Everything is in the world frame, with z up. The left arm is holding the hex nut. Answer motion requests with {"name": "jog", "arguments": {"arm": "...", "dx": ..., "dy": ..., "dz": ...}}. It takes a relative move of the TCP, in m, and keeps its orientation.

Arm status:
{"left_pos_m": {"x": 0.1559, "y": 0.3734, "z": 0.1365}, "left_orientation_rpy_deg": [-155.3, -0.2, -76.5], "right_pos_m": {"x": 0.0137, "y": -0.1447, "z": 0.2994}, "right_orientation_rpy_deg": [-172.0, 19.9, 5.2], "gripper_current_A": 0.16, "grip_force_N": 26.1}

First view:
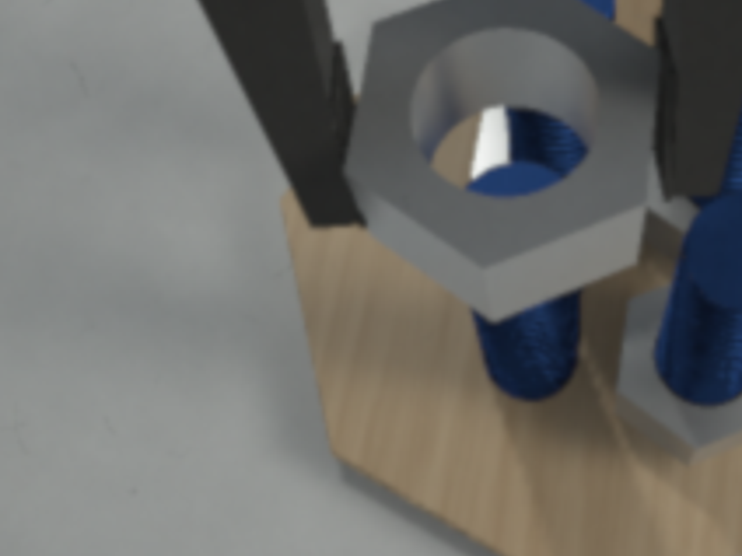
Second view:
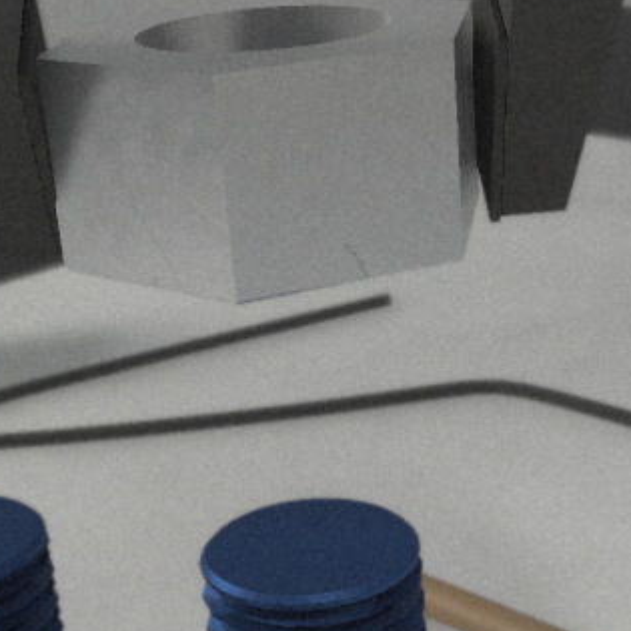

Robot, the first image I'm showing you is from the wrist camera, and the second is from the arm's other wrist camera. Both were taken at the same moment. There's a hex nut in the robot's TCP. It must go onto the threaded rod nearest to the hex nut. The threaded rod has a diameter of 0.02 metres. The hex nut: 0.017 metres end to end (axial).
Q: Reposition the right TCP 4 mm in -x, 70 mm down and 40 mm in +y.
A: {"name": "jog", "arguments": {"arm": "right", "dx": -0.0040, "dy": 0.0400, "dz": -0.0700}}
